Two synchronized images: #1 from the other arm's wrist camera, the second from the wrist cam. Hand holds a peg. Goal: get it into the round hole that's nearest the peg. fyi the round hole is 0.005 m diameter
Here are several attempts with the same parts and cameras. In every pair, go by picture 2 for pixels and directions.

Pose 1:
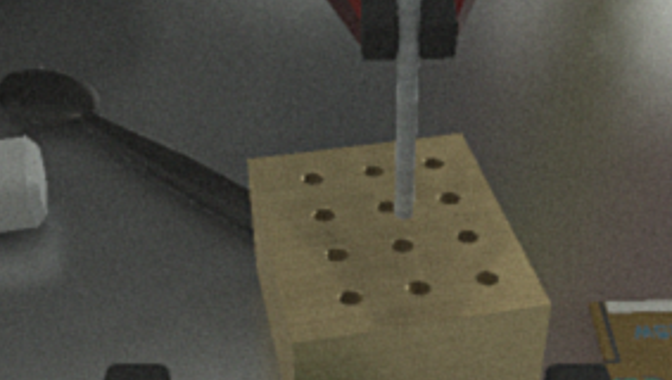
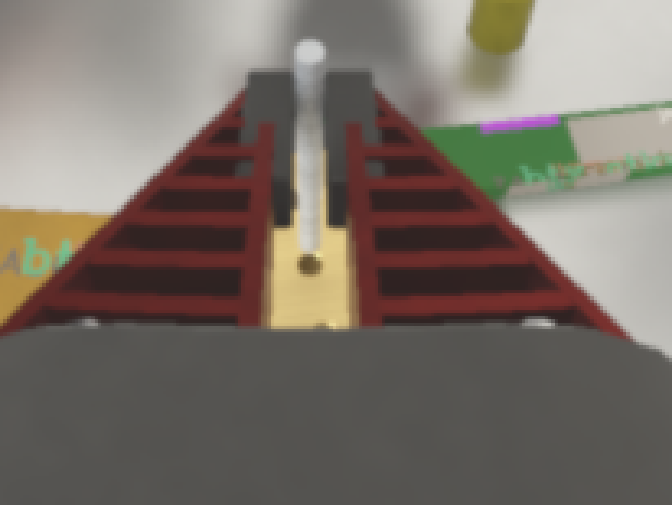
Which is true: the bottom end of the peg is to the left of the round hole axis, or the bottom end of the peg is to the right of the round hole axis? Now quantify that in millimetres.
0.0 mm
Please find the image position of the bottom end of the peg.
(309, 242)
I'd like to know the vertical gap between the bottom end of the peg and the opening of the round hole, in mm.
8.6

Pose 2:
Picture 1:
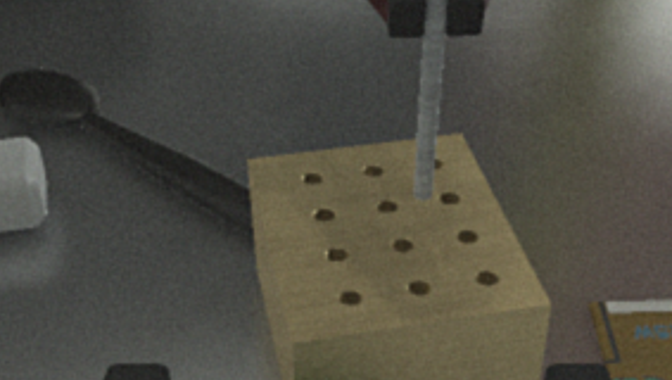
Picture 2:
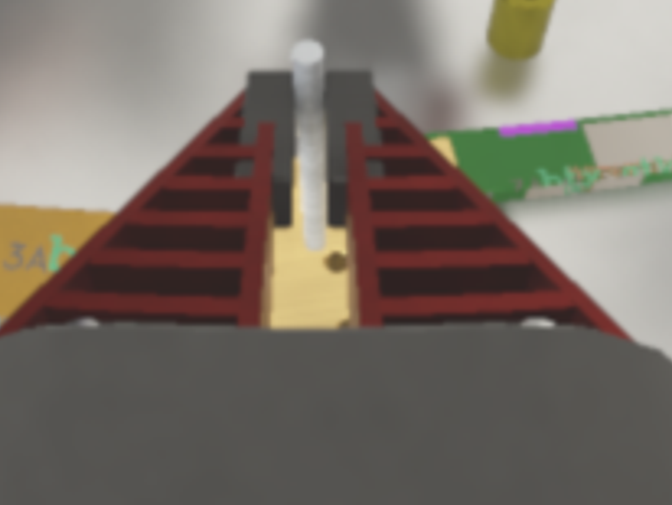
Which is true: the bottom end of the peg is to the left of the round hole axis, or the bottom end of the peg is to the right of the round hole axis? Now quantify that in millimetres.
4.2 mm left
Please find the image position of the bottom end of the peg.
(315, 241)
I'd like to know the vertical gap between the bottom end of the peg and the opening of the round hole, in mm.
11.8
